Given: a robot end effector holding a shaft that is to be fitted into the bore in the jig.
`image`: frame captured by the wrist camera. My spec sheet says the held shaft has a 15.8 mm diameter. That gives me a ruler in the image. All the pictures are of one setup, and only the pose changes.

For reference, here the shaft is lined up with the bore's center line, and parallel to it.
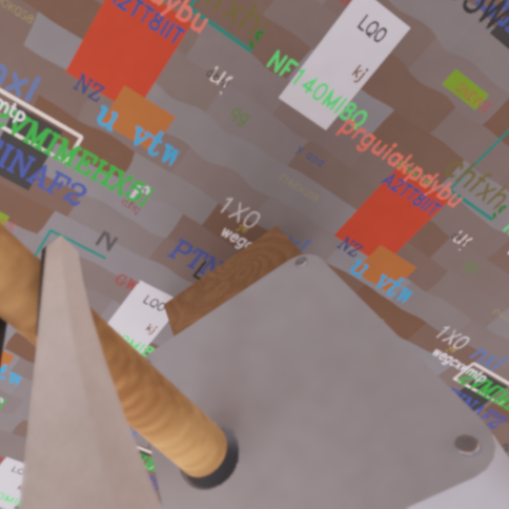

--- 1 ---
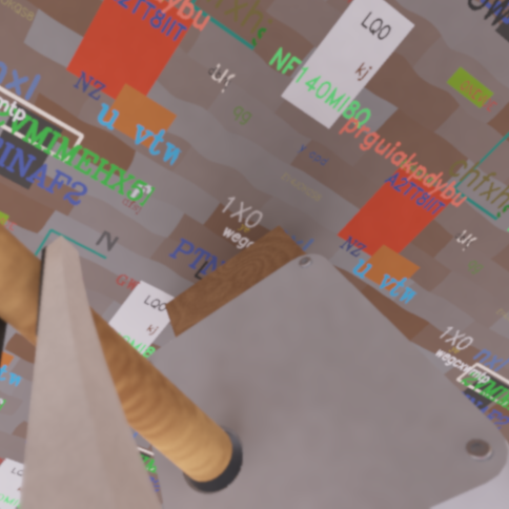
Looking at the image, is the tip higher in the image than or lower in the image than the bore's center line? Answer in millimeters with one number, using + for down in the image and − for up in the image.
0

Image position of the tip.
(206, 453)

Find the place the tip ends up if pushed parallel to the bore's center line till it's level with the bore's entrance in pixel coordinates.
(212, 458)

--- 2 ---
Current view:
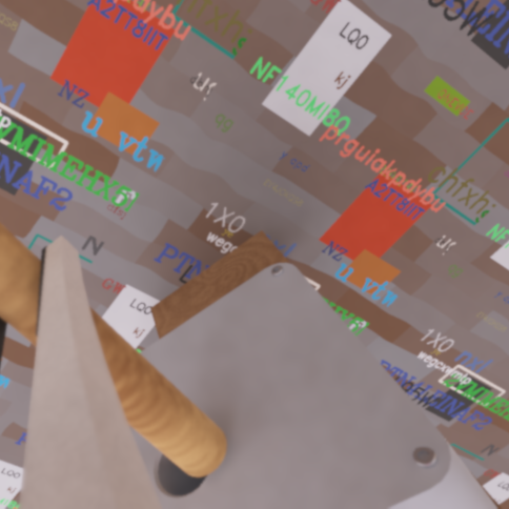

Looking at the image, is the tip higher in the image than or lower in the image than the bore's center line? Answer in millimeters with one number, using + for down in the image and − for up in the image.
-7

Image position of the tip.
(202, 449)

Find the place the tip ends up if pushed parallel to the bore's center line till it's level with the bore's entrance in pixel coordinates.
(204, 451)

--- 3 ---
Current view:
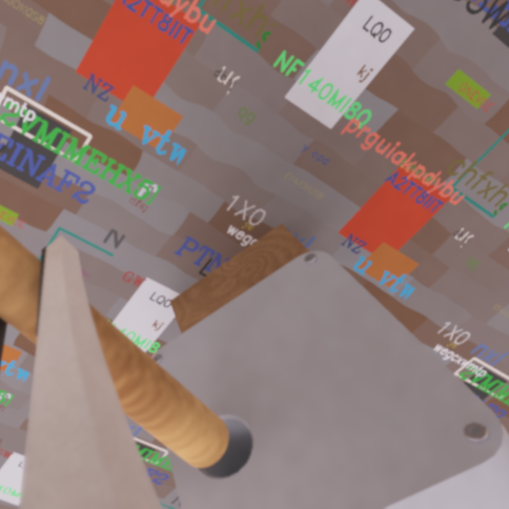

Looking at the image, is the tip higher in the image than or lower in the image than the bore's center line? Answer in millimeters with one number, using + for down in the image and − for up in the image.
2

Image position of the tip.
(204, 440)

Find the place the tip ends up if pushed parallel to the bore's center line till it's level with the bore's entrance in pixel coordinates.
(218, 453)

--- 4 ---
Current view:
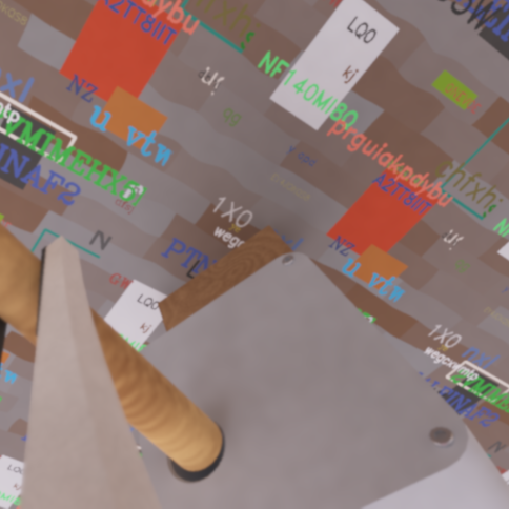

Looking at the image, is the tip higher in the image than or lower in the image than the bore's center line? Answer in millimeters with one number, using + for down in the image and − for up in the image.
-2

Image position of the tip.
(197, 443)

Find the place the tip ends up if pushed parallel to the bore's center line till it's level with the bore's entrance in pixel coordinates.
(200, 446)

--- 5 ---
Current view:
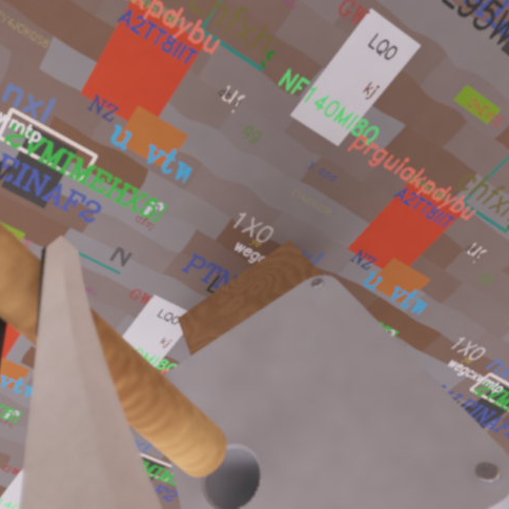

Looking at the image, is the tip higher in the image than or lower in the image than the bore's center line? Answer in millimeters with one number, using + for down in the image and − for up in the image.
-1

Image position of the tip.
(202, 449)

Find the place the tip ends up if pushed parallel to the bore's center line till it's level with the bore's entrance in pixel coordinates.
(229, 473)

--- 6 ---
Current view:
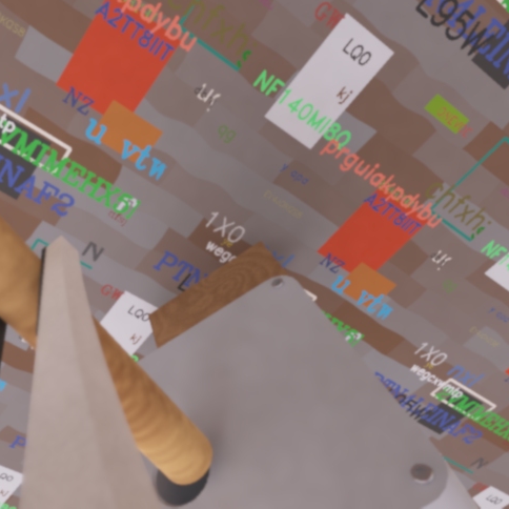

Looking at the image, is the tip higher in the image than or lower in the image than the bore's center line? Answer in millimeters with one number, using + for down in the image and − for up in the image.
-5

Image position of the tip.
(187, 457)

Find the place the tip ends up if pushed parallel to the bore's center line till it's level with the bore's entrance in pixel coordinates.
(194, 464)

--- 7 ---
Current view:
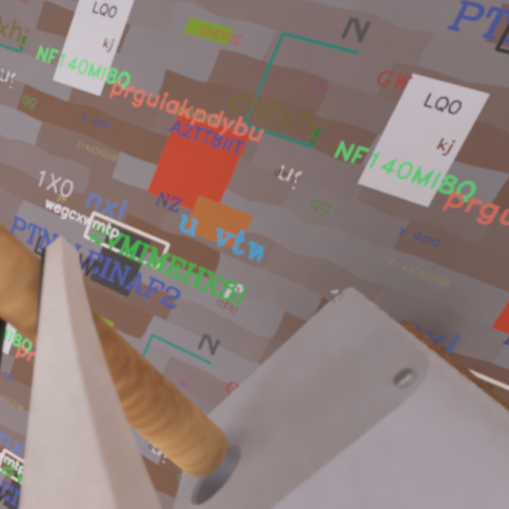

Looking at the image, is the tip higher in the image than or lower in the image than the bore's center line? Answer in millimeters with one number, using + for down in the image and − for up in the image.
-2

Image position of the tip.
(202, 449)

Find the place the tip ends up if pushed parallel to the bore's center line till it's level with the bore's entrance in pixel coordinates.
(217, 463)
